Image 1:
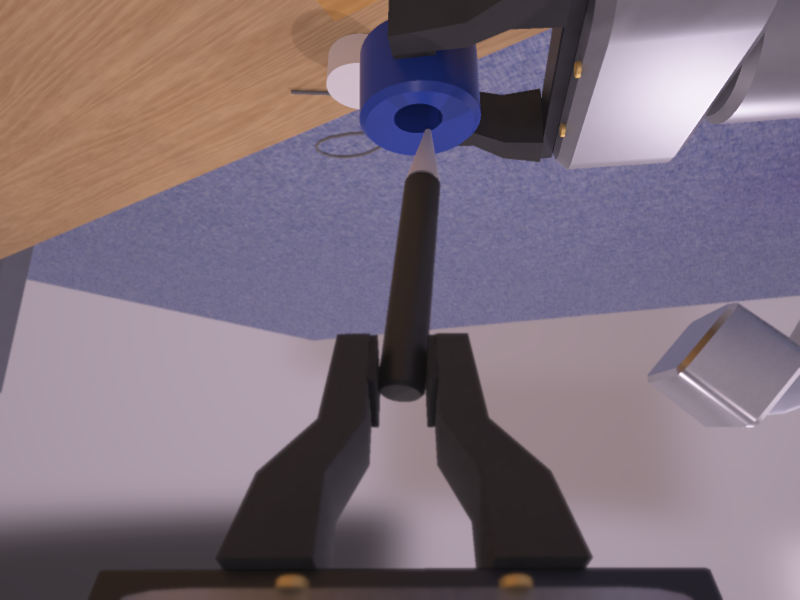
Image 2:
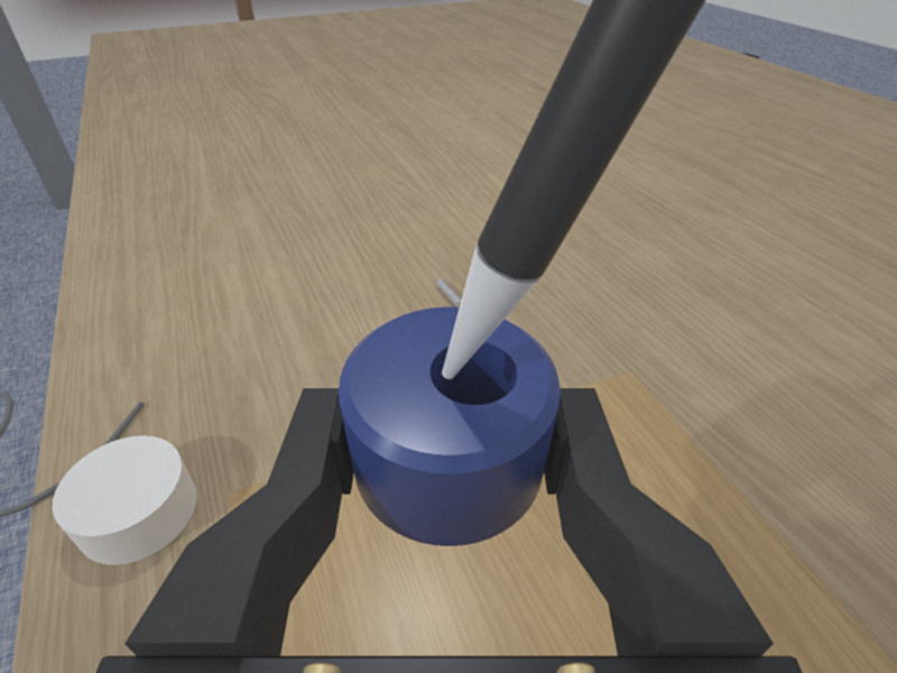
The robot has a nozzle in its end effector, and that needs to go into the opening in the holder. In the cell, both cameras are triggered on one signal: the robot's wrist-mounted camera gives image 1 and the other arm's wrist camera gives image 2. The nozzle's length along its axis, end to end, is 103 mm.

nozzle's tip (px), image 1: [428, 131]
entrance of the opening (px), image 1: [418, 119]
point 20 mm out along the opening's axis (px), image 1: [419, 169]
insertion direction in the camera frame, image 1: [-0.01, -0.97, 0.25]
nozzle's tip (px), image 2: [447, 374]
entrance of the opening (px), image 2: [473, 371]
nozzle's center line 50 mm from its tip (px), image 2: [577, 132]
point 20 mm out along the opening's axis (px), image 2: [477, 292]
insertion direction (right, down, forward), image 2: [0.00, 0.73, 0.68]
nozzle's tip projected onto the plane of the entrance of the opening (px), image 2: [447, 381]
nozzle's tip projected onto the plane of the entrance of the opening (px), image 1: [427, 126]
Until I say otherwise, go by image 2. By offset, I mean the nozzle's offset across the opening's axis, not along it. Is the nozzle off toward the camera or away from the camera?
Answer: toward the camera
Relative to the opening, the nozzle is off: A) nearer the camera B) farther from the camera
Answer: A
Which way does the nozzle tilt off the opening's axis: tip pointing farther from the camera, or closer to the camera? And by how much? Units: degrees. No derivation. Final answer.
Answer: closer, 4 deg
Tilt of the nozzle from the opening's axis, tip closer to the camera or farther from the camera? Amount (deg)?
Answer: closer, 4 deg
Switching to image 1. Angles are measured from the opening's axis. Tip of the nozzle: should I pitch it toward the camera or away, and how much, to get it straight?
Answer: Toward, 20°
